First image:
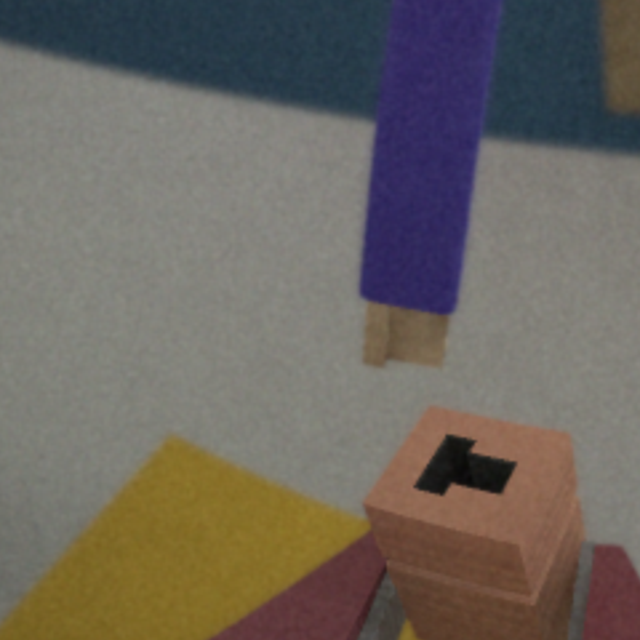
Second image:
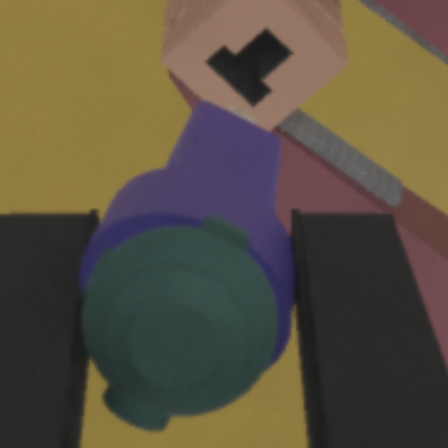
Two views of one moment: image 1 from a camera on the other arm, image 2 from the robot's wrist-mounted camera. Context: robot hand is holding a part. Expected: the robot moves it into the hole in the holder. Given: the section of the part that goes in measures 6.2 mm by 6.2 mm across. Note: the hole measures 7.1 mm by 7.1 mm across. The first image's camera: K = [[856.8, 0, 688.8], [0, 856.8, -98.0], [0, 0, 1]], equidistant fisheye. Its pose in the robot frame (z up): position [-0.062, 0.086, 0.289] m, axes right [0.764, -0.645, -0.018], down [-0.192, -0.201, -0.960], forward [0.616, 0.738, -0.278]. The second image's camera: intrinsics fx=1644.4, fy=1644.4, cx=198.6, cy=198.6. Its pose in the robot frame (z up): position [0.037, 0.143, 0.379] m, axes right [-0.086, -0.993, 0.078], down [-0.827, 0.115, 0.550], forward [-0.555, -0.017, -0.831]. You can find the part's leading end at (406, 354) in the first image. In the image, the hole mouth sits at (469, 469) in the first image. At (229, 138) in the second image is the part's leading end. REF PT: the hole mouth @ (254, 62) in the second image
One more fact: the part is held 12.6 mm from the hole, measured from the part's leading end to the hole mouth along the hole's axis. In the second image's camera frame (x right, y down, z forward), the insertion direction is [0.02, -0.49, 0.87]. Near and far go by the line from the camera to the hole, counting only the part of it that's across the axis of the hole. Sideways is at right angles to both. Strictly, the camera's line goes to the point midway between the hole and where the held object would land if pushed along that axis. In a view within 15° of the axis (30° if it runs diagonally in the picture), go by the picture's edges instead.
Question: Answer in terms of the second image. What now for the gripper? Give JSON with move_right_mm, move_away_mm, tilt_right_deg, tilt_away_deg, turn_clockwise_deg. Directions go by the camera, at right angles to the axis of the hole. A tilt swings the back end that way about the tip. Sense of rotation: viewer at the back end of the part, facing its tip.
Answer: {"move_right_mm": 2.6, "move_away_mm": -2.4, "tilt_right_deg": 3, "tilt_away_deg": 16, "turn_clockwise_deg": 20}
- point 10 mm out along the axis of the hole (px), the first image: (450, 387)
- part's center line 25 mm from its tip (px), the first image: (441, 57)
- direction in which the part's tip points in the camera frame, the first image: [-0.18, 0.98, -0.04]
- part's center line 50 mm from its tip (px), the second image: (191, 279)
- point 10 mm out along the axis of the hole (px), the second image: (254, 104)
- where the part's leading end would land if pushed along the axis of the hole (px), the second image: (230, 83)
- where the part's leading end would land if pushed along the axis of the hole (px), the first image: (432, 460)
